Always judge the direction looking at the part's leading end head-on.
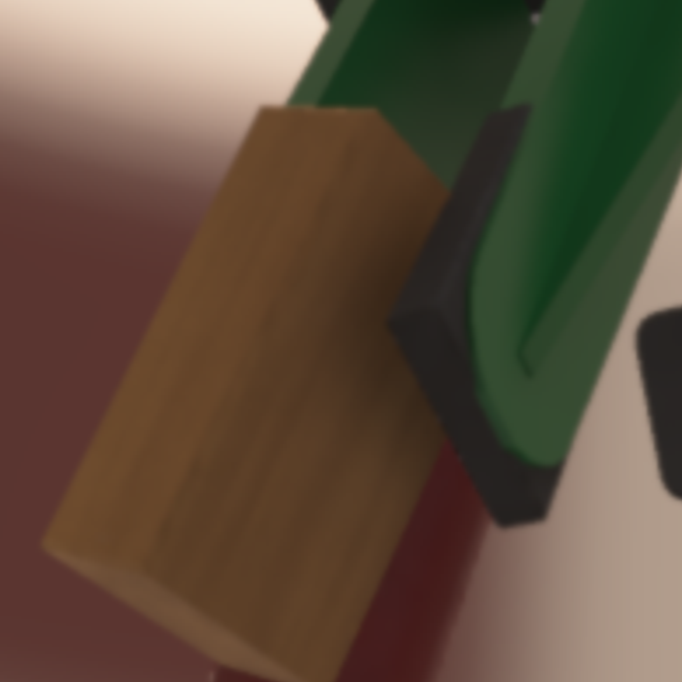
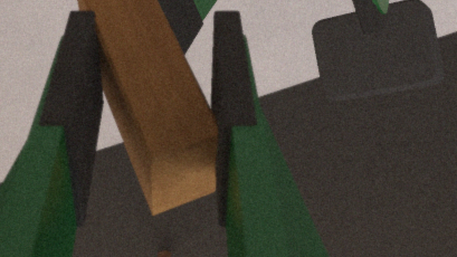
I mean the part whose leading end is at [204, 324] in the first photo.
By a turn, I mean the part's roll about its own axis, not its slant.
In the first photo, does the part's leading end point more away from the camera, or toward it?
toward
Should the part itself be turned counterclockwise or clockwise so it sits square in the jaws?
counterclockwise
